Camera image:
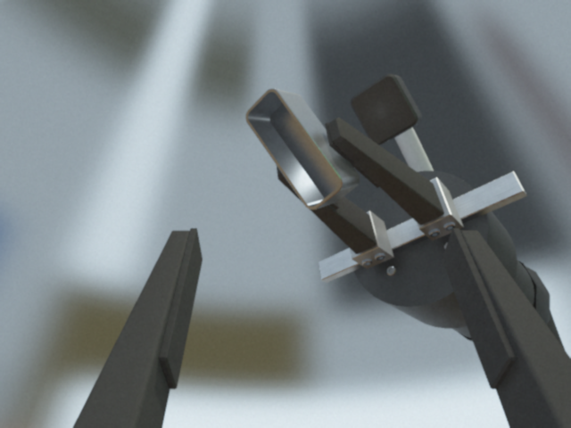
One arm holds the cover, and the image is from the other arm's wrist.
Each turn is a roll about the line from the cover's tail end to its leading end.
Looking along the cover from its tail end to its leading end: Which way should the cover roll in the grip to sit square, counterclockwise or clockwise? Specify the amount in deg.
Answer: 9.1 degrees counterclockwise
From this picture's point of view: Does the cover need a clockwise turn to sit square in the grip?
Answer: Yes
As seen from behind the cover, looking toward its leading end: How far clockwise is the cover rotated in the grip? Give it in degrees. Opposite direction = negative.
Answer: +9.1
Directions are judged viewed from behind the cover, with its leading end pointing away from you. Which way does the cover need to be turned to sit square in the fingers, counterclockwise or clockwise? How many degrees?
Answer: 9.1 degrees counterclockwise
